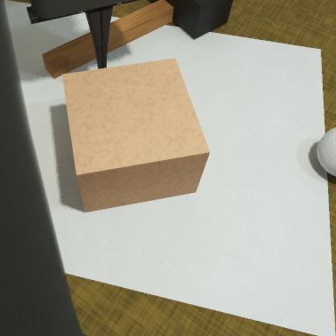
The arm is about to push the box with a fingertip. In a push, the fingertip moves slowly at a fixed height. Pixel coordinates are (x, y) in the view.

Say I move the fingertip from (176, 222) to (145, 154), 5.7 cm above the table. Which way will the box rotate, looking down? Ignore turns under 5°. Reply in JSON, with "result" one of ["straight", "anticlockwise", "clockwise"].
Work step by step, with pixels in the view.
In the view, it goes mostly up.
The center of mass is at (130, 134). Projected to the push's height, it's at (130, 122).
The push's line passes through the center of mass.
Pushing up, through the center of mass, slides it with almost no turn.
Answer: {"result": "straight"}
